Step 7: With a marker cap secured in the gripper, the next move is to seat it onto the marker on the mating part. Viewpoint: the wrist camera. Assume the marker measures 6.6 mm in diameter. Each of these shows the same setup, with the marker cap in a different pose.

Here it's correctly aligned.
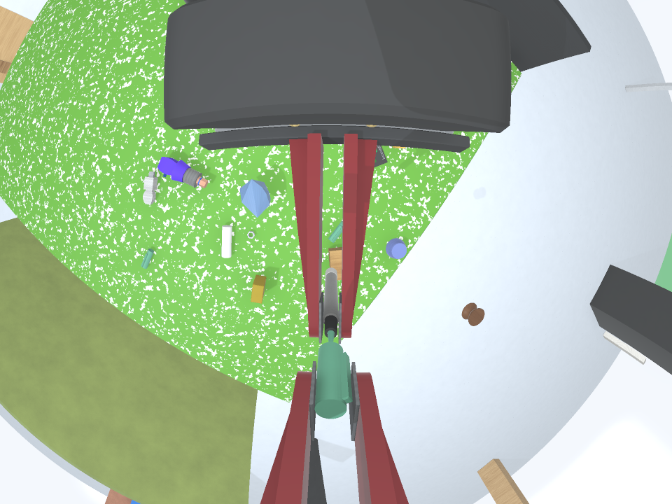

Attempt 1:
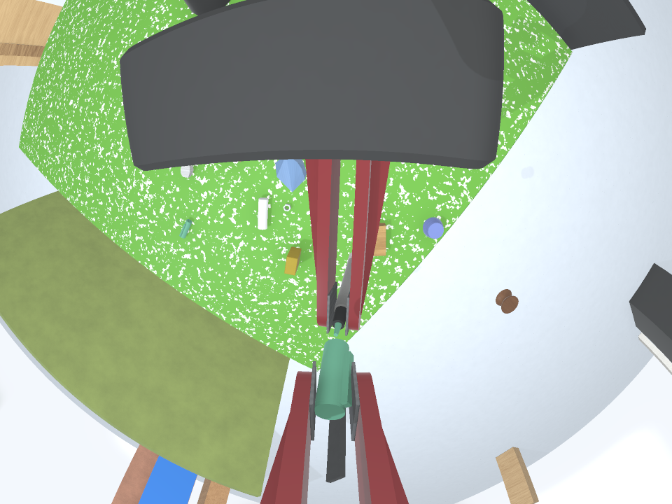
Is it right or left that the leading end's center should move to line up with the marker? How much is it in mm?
Left, 2 mm
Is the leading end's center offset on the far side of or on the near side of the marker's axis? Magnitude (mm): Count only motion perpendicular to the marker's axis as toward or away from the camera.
Near side, 3 mm
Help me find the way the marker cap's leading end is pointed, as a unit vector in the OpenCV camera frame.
[0.08, -0.41, 0.91]
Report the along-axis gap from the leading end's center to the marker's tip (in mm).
11 mm

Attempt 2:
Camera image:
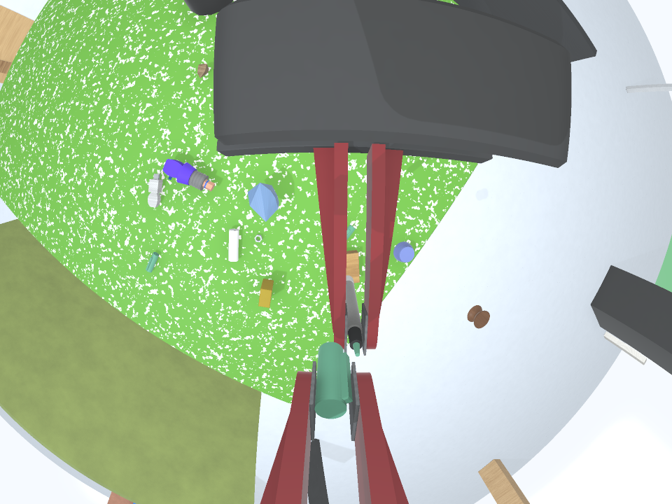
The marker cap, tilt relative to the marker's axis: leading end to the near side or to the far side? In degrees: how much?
0°
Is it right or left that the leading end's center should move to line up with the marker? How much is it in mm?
Right, 11 mm
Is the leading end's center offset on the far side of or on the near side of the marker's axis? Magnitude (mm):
Near side, 5 mm
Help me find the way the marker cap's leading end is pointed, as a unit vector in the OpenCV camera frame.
[-0.01, -0.29, 0.96]
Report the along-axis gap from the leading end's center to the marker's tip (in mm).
3 mm

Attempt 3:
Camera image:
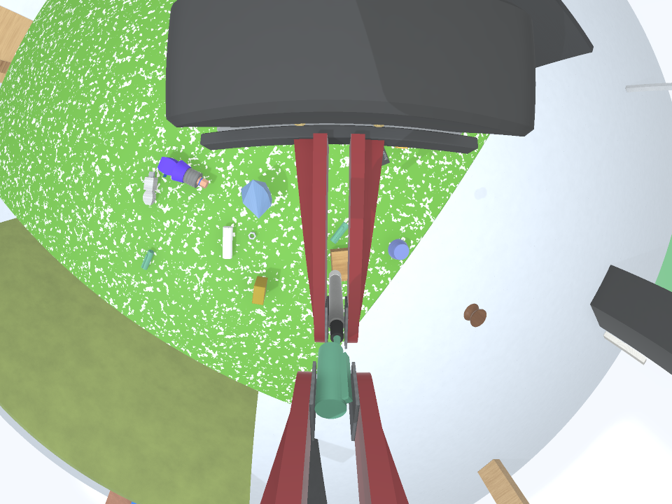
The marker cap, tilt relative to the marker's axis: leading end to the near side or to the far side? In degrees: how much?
0°
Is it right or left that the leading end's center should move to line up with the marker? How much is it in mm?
Right, 3 mm
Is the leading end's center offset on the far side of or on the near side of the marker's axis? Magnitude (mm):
0 mm
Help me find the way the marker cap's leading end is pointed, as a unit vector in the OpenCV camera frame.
[-0.01, -0.29, 0.96]
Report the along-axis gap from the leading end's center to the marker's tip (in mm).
3 mm

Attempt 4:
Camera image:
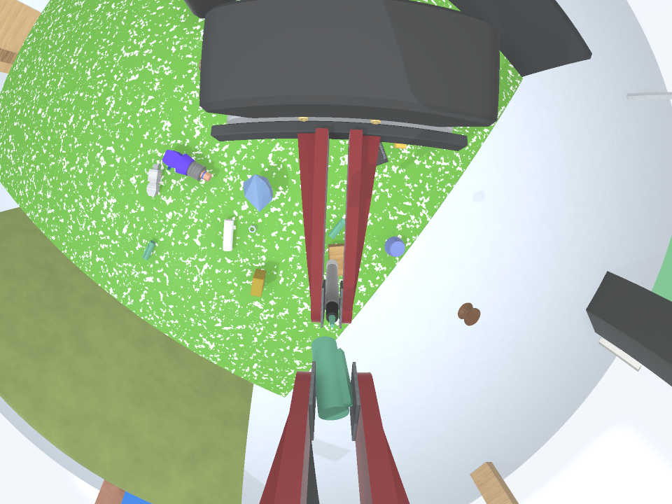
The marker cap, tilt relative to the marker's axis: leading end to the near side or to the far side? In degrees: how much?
Near side, 12°
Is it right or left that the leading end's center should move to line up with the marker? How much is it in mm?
Right, 3 mm
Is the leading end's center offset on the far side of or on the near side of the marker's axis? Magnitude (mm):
Near side, 1 mm
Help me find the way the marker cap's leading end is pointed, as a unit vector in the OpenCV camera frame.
[-0.13, -0.49, 0.86]
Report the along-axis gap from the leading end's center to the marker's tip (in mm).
15 mm

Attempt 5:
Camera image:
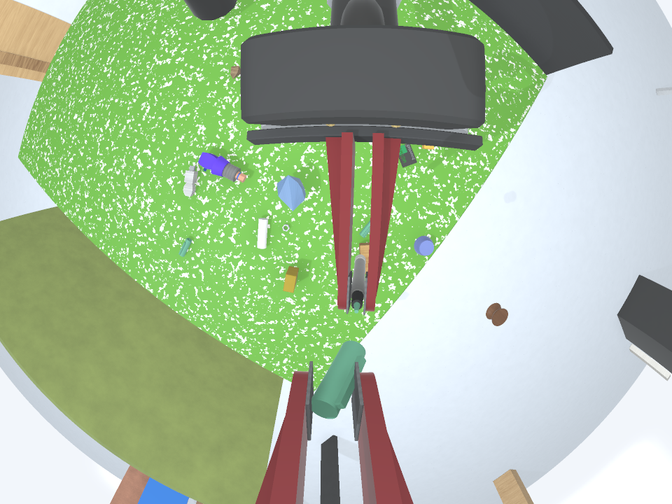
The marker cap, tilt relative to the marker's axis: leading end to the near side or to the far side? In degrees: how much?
Near side, 6°
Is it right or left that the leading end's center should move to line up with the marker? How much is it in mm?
0 mm
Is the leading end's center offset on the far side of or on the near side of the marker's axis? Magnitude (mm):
Far side, 2 mm
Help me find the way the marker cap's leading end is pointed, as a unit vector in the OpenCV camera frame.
[0.36, -0.36, 0.86]
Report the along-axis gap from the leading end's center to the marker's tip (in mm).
29 mm
